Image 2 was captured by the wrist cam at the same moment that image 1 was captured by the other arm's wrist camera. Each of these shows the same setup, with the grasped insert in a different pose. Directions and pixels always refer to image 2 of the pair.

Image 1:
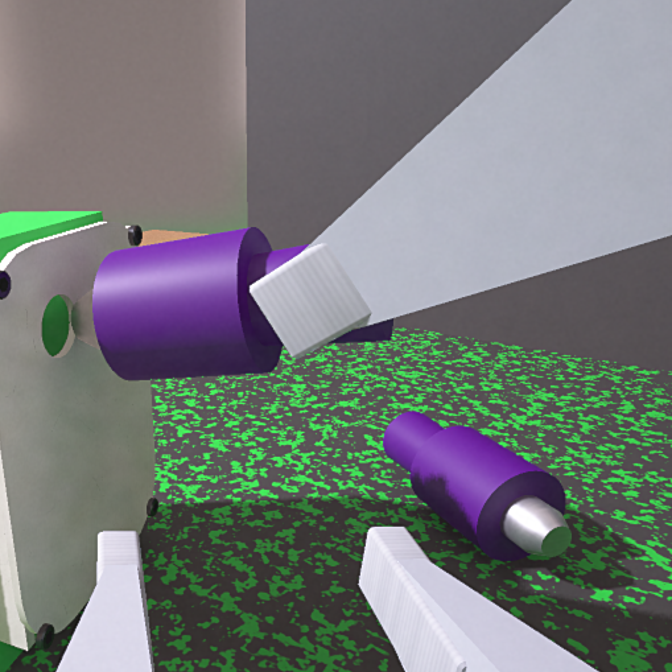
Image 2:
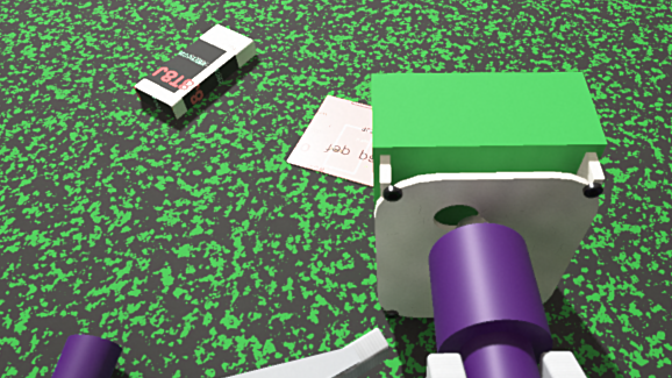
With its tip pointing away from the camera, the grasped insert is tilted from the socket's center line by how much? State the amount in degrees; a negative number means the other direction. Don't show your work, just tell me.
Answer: 9.5

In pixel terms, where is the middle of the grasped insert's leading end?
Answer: x=472, y=226

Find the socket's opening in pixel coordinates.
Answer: x=456, y=218

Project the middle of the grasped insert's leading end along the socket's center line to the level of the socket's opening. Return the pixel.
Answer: x=470, y=217

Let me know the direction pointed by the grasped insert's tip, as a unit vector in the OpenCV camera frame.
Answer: [-0.05, -0.70, 0.71]

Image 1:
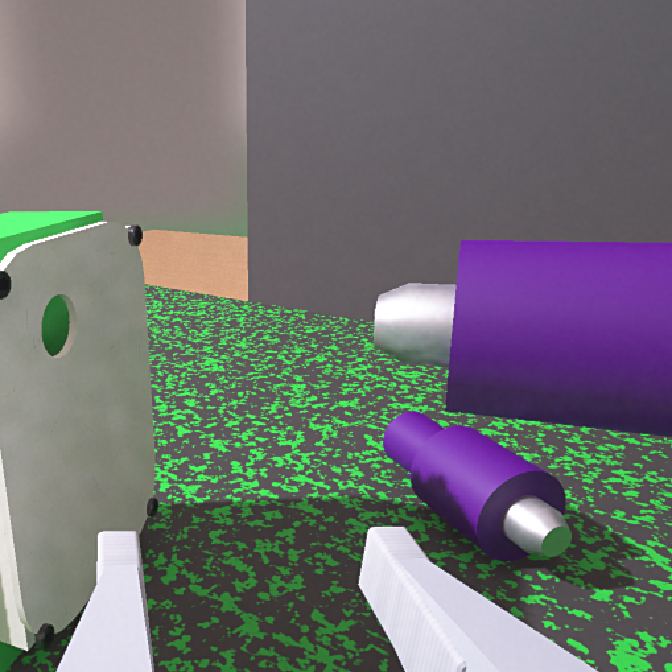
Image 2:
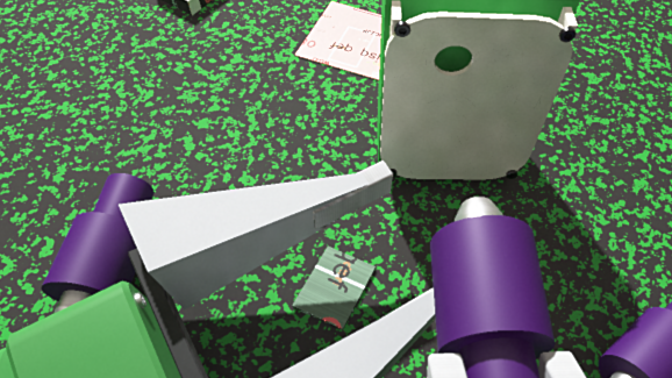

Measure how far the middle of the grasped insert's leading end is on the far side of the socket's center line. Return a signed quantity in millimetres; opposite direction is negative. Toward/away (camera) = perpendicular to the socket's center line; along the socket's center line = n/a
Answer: -6

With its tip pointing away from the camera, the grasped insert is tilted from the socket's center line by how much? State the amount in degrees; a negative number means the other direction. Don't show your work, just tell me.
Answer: 0.1

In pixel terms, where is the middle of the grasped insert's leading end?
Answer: x=476, y=205

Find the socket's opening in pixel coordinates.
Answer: x=453, y=61

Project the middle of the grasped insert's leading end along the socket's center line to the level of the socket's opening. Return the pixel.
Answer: x=456, y=48

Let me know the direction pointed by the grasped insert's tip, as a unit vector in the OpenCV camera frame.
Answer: [-0.04, -0.83, 0.55]

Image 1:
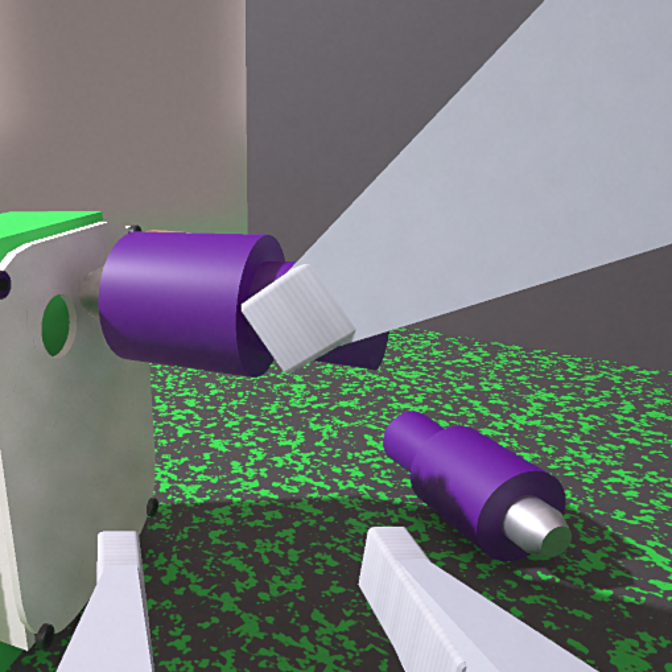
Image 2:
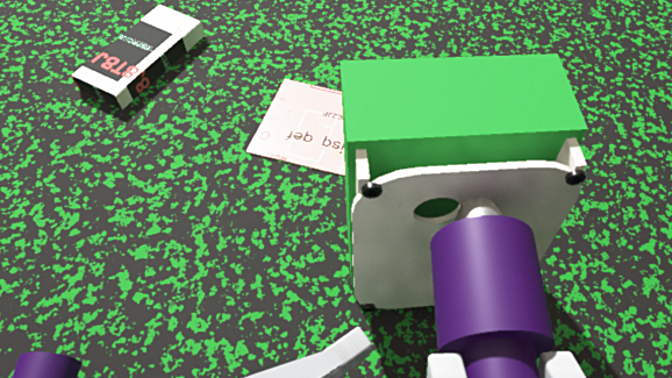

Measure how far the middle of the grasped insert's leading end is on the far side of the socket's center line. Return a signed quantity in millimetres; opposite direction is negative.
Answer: -2

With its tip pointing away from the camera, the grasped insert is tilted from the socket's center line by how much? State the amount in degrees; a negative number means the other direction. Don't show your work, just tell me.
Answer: 1.4

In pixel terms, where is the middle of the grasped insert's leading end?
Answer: x=476, y=205

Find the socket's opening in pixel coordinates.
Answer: x=436, y=211

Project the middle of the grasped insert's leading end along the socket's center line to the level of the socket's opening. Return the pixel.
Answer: x=475, y=199

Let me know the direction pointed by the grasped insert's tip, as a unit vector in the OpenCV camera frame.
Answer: [-0.04, -0.83, 0.55]

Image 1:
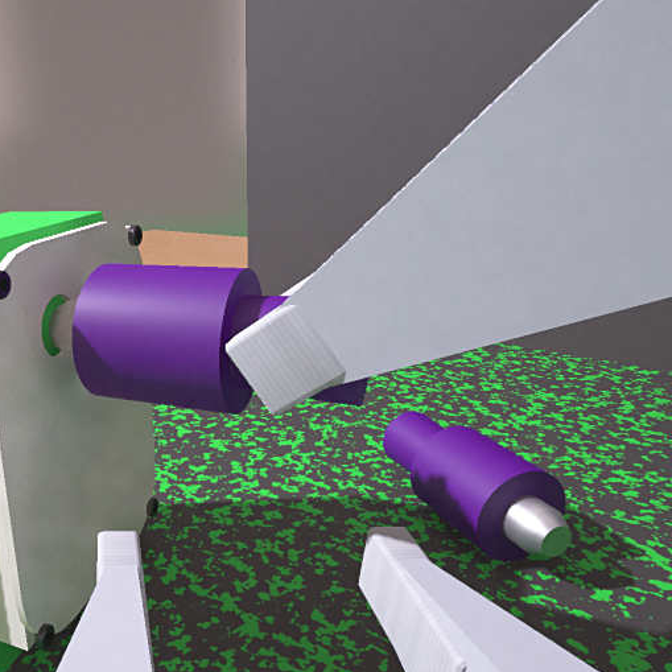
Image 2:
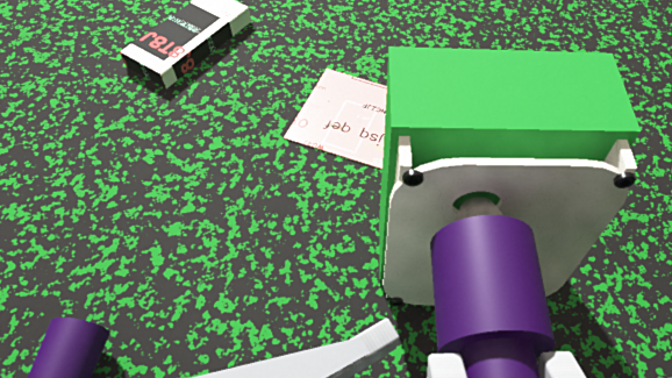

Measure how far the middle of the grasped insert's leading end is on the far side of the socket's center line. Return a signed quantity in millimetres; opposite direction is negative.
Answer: 0

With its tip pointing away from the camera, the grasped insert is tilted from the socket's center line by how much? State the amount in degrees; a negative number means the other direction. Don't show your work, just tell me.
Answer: 0.0

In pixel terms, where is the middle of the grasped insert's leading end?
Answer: x=476, y=205

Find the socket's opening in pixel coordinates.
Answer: x=476, y=205

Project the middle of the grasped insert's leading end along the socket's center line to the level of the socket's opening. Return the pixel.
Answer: x=476, y=205

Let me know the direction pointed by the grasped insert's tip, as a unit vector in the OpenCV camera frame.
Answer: [-0.04, -0.83, 0.55]

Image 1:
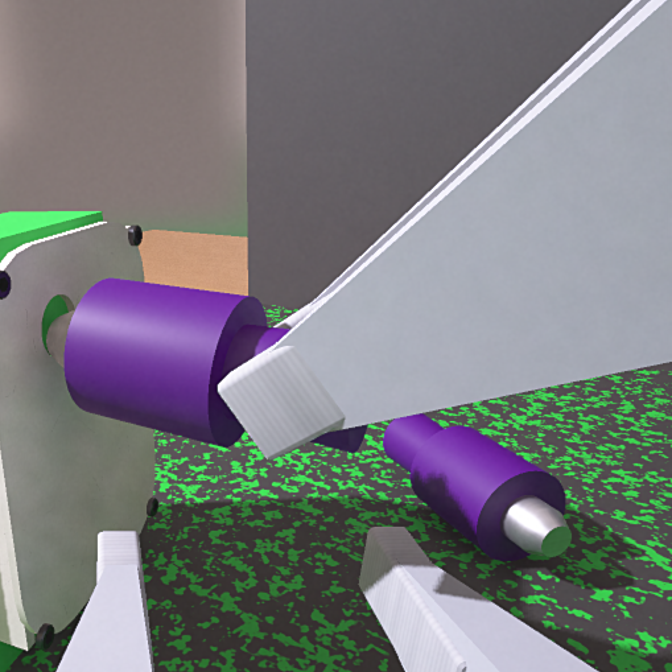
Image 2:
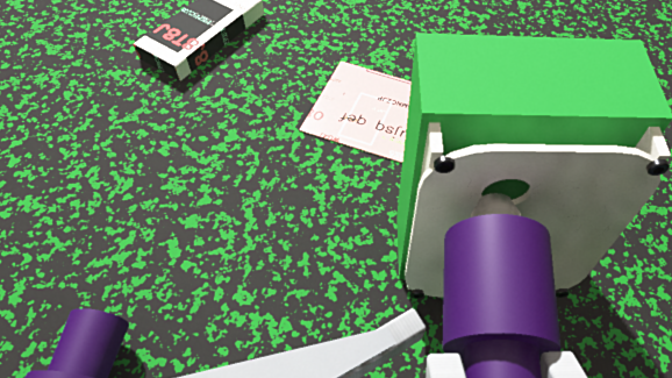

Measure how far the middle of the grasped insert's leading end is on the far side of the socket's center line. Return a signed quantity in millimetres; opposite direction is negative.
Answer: 0

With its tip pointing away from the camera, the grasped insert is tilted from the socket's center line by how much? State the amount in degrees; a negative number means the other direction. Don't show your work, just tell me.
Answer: -1.5

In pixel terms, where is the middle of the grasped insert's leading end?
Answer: x=495, y=201

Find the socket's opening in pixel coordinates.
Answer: x=506, y=193

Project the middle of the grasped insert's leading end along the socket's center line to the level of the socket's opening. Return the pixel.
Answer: x=494, y=196

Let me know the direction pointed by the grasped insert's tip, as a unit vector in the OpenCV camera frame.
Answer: [0.05, -0.86, 0.51]

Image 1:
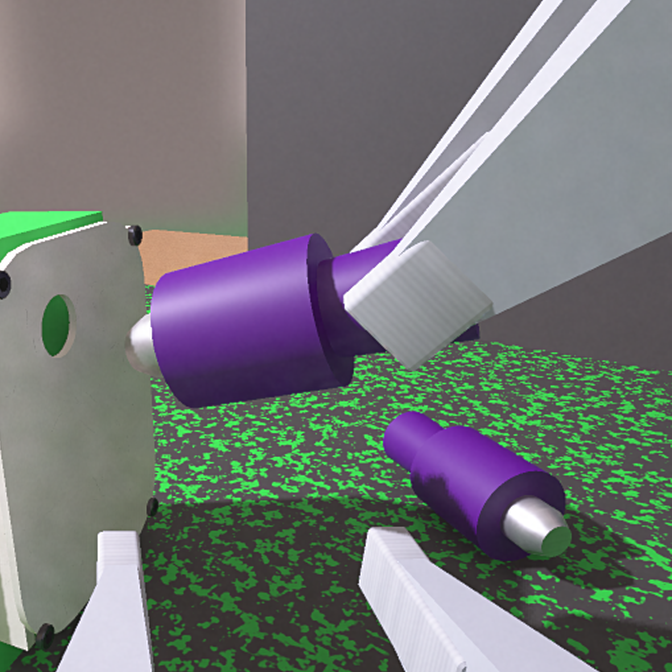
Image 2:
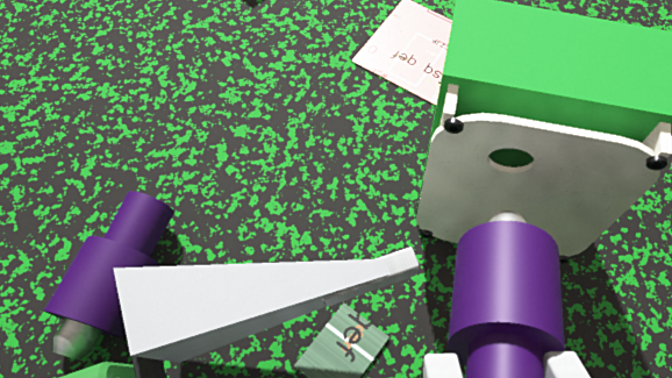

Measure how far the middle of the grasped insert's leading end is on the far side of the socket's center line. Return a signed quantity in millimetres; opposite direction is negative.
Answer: 5

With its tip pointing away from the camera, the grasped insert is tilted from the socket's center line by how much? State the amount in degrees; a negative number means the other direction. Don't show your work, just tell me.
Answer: 15.4

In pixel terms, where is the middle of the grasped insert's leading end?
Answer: x=507, y=220

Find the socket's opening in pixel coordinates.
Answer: x=510, y=160

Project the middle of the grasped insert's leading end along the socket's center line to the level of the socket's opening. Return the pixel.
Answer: x=512, y=168

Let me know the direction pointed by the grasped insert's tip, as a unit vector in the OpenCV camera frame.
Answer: [0.14, -0.74, 0.66]
